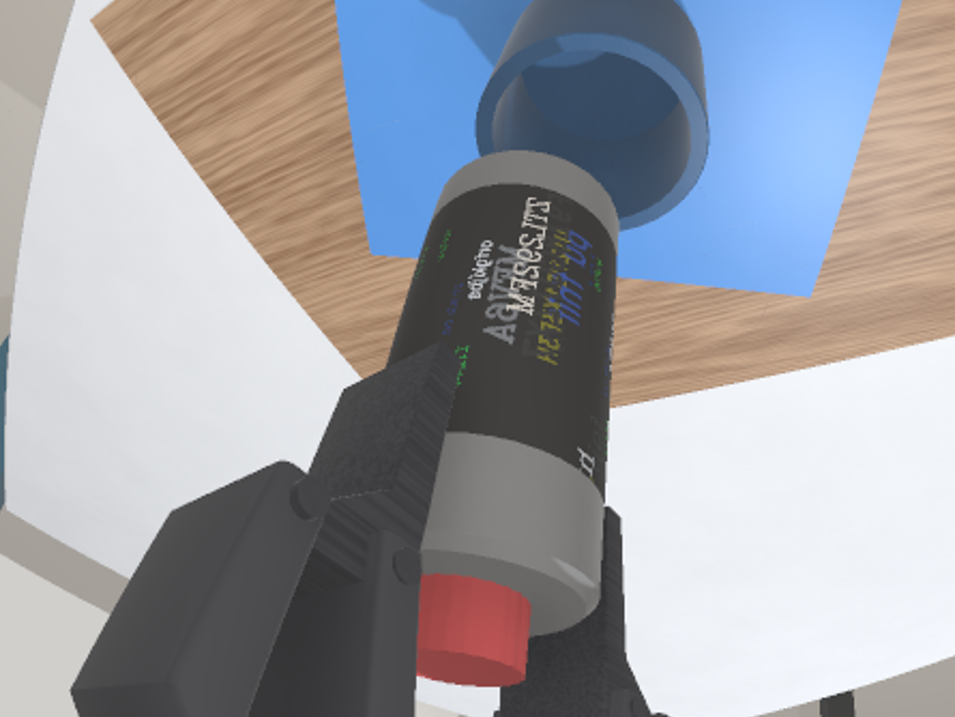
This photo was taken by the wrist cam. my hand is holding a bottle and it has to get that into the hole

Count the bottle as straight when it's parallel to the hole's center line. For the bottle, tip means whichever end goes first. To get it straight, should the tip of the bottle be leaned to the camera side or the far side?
Lean it 3° to the far side.
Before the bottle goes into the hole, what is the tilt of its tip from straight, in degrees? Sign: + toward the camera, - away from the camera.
+3°
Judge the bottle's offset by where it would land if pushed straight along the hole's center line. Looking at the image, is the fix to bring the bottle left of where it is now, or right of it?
The fix is to bring it right.
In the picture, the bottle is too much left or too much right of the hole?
Too much left
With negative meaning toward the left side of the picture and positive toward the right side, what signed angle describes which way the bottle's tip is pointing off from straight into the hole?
-2°
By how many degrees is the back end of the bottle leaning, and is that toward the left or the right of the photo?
2°, toward the right.
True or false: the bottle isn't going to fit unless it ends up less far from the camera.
True
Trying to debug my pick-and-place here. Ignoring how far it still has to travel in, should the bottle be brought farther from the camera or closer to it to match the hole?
Closer
